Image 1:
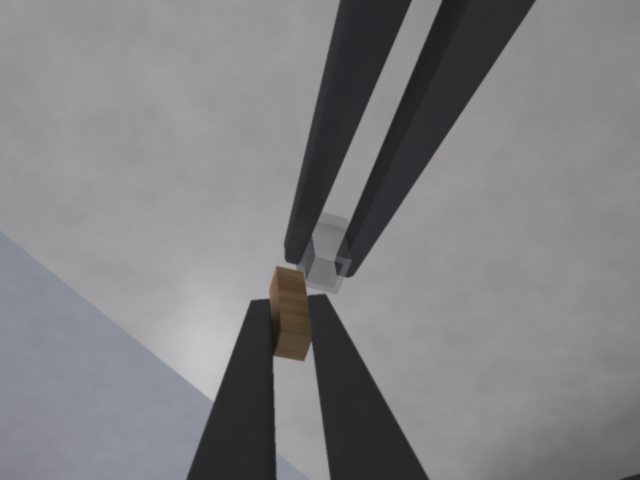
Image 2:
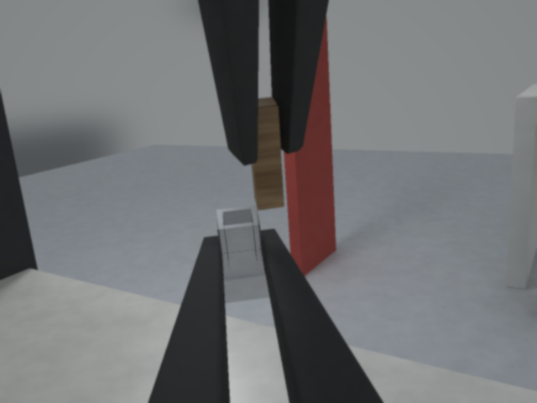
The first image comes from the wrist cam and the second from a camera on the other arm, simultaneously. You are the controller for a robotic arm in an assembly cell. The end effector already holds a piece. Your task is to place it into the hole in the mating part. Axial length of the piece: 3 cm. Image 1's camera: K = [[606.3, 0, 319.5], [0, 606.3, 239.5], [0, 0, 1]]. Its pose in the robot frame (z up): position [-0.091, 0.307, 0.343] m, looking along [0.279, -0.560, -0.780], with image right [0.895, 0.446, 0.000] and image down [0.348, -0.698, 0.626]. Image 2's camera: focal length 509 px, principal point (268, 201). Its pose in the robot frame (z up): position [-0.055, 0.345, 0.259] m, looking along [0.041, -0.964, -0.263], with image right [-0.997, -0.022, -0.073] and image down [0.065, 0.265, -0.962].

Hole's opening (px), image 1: (324, 272)
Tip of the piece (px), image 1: (286, 280)
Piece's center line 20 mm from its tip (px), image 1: (290, 320)
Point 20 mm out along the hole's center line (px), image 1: (332, 314)
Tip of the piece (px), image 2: (269, 202)
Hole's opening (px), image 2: (237, 216)
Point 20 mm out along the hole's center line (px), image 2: (229, 150)
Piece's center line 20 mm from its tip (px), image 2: (264, 139)
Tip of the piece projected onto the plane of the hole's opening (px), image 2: (269, 205)
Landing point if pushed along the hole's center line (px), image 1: (286, 278)
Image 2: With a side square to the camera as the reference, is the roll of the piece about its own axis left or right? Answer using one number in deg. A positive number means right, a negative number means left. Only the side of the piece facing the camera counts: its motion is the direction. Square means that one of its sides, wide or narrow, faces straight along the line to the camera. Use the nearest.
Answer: 7
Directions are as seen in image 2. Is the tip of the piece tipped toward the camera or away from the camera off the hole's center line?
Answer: Away
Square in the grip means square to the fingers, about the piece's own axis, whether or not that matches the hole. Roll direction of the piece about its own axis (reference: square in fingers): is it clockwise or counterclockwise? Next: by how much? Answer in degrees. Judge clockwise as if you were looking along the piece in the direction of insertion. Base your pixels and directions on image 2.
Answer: Clockwise, 19 degrees
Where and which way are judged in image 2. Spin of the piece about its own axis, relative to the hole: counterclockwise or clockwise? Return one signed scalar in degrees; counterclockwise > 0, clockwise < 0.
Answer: 2
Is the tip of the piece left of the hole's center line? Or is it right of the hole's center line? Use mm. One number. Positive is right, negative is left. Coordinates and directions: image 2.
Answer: 9
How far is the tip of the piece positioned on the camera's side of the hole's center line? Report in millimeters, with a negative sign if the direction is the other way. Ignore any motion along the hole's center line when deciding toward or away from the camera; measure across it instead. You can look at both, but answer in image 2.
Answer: -5
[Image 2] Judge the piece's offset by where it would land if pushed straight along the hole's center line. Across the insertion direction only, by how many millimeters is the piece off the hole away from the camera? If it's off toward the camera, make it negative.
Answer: +5 mm
